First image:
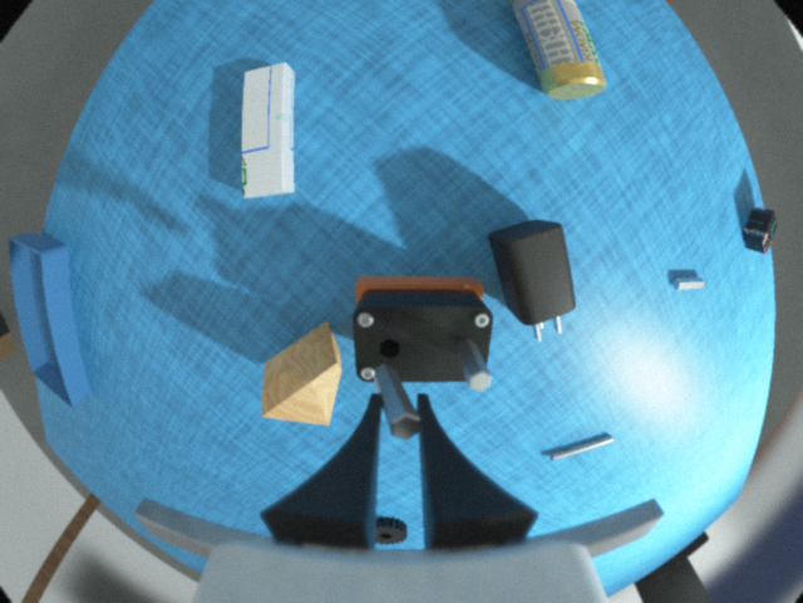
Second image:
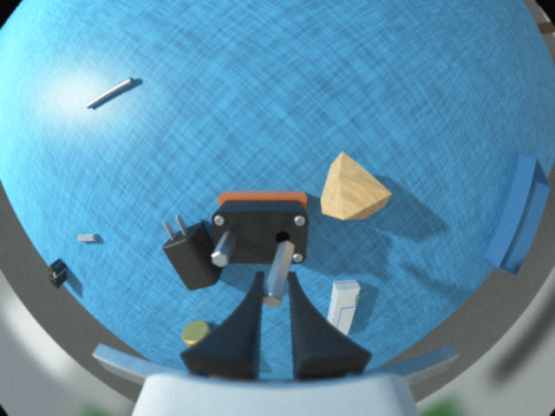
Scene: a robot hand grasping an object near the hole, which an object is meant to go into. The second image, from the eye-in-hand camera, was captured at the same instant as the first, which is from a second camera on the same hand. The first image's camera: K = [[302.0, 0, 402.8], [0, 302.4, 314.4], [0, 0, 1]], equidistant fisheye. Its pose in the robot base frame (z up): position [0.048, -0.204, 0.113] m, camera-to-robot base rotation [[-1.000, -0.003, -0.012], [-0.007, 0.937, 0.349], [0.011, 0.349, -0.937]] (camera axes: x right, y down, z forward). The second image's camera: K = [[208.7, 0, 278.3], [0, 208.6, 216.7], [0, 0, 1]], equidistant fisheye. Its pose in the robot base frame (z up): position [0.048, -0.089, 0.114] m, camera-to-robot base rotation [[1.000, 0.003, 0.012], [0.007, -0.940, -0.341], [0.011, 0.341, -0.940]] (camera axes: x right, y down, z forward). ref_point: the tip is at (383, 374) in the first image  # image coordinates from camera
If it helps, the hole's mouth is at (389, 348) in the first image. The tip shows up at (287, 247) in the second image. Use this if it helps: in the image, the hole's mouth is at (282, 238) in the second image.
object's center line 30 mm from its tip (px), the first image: (399, 413)
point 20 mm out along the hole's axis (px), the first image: (388, 373)
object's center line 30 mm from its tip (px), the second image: (275, 287)
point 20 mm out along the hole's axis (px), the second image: (284, 254)
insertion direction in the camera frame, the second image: [-0.01, -0.34, 0.94]
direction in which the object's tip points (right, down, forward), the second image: [0.20, -0.46, 0.86]
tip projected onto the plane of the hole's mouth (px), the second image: (285, 234)
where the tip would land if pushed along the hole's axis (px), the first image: (385, 354)
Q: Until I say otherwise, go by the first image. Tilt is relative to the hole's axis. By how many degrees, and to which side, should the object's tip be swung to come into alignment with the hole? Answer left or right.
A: 11 degrees, right
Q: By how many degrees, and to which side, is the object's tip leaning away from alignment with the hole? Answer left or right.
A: 11 degrees, left
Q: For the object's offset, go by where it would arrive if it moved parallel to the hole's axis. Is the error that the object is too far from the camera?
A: Yes
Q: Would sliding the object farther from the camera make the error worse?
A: Yes
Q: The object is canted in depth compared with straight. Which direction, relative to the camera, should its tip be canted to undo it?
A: Toward the camera
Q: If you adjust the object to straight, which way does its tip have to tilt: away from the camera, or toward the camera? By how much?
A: Toward the camera, 9 degrees
